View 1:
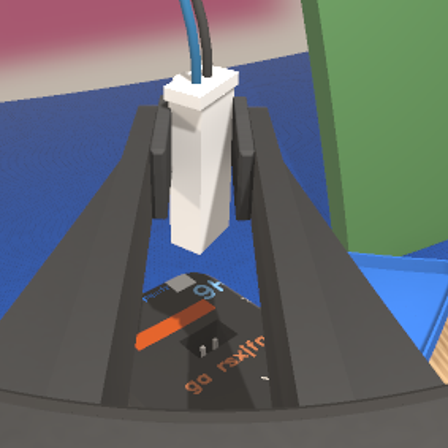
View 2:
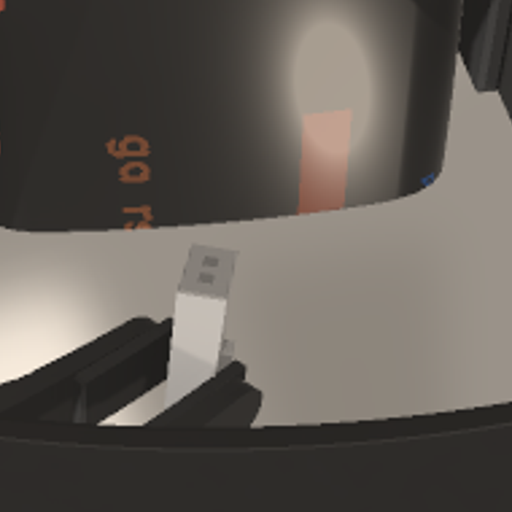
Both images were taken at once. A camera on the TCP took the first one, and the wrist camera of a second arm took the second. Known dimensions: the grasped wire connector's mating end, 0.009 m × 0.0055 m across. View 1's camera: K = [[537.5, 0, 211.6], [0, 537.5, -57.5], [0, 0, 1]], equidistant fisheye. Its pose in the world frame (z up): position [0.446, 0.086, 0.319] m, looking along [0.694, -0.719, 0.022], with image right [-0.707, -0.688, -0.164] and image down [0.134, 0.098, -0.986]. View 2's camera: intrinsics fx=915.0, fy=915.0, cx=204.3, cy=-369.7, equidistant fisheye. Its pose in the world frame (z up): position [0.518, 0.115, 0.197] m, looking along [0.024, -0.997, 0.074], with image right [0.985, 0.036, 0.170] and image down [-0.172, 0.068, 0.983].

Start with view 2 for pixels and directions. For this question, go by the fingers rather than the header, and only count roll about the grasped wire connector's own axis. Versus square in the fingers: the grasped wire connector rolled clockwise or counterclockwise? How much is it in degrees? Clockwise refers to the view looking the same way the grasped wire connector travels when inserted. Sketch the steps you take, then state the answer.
Across its tip, its midline runs from [184, 265] to [232, 273]
Square in the fingers, that would run from [190, 258] to [227, 281]
So it's rolled about 32° clockwise
=> Clockwise, 32°
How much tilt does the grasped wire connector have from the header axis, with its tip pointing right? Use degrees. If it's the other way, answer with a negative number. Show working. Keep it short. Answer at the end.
Tip at [208, 269]
20 mm back along its center line: [194, 374]
If it were straight, that would be at [208, 374]
The difference has a component of 14.1 px left
At about 8.12 px/mm, that's 14.1 / 8.12 = 1.7 mm
Its back end leans asin(1.7 / 20) = 5° that way, so its tip points right
=> +5
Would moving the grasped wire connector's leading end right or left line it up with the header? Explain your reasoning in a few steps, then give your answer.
Tip at [208, 269], header at [197, 106]
Gap along the axis ≈ 24.5 mm
Pushed straight in, it lands at [208, 101]
Its miss has a component of 10.8 px right
Scale that way ≈ 9.99 px/mm
Offset = 10.8 / 9.99 = 1.1 mm
=> Left
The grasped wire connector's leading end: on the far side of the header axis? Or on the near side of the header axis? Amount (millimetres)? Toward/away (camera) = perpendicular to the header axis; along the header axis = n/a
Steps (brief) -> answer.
View 2: tip at [208, 269], header at [197, 106]
View 1: tip at [200, 235], header at [208, 338]
Let g be the gap along the axis, d the offset away from view 2's camera, and s the offset to the right in view 2
s ≈ 1.1 mm
In view 2 it looks 19.9 mm out along the axis: 0.83 g - 0.55 d = 19.9
In view 1 it looks 17.6 mm out along the axis: 0.68 g + 0.52 d + 0.52 s = 17.6
Solving: g = 24.5 mm, d = 0.7 mm
=> Far side, 0.7 mm
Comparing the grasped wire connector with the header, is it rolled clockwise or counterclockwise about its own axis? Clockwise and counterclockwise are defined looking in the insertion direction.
Counterclockwise
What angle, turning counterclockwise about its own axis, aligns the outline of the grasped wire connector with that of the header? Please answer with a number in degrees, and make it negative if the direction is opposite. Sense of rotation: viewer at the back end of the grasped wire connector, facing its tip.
-18
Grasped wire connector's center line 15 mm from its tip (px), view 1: [201, 161]
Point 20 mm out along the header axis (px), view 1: [203, 261]
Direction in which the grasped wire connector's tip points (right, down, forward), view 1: [-0.02, 0.99, 0.16]
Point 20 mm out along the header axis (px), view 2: [198, 247]
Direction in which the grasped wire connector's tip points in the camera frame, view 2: [0.08, -0.99, -0.06]
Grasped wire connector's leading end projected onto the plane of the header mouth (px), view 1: [207, 333]
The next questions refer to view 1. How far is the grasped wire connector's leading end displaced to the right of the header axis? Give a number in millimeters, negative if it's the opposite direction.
-0.1
